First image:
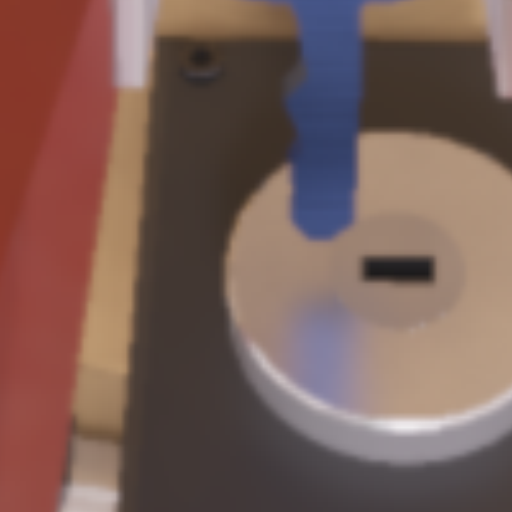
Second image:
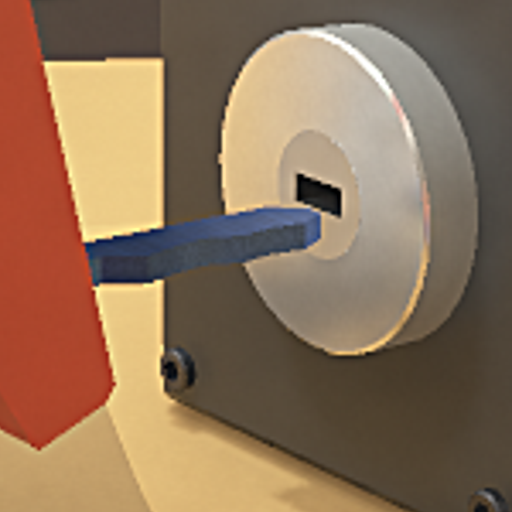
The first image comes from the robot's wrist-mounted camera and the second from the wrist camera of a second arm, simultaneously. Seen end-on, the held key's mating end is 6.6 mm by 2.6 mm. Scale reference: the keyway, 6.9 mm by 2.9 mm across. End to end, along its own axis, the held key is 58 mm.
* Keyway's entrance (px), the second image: [318, 195]
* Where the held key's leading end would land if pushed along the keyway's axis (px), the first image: [319, 267]
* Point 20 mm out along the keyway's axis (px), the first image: [402, 140]
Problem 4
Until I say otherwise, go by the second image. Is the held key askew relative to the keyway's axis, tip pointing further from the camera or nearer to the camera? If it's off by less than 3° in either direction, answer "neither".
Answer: neither
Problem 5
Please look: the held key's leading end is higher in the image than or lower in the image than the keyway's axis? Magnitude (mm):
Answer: Lower, 2.6 mm
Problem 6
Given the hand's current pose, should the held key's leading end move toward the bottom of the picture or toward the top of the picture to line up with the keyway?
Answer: Up
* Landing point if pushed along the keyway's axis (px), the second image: [366, 213]
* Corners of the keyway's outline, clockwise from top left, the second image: [296, 172], [341, 189], [341, 218], [295, 200]
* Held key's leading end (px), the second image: [313, 223]
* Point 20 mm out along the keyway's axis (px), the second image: [142, 226]
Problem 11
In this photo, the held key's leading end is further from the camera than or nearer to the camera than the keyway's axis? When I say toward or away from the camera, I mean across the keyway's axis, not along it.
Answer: Nearer
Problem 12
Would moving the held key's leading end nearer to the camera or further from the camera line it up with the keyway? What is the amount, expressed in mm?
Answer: Further, 6.8 mm
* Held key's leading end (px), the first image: [319, 228]
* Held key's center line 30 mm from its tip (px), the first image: [321, 13]
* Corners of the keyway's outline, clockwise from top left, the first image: [360, 255], [435, 257], [436, 284], [360, 282]
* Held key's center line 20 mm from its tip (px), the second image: [128, 260]
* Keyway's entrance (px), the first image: [397, 269]
